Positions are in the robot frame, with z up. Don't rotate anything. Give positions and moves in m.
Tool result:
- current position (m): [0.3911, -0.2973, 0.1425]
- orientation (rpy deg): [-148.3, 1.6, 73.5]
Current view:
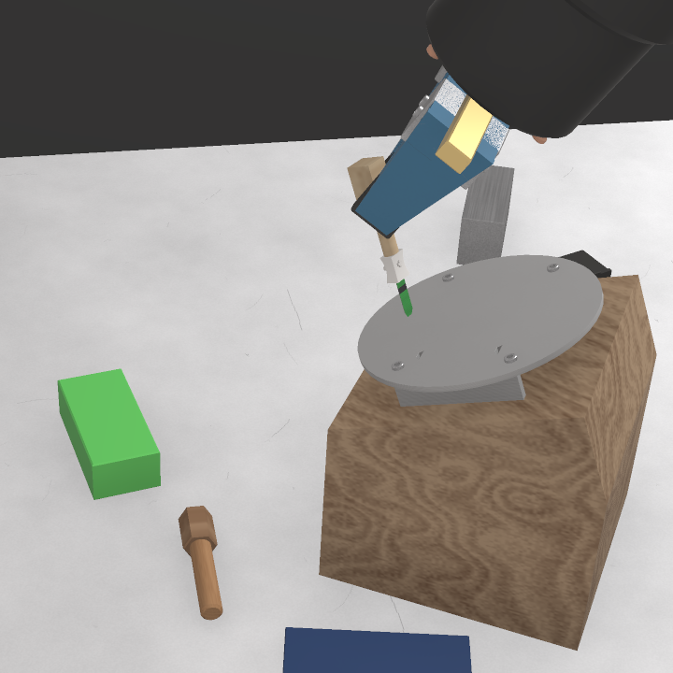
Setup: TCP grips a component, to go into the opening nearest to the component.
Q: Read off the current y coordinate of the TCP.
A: -0.2973 m

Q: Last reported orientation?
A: [-148.3, 1.6, 73.5]
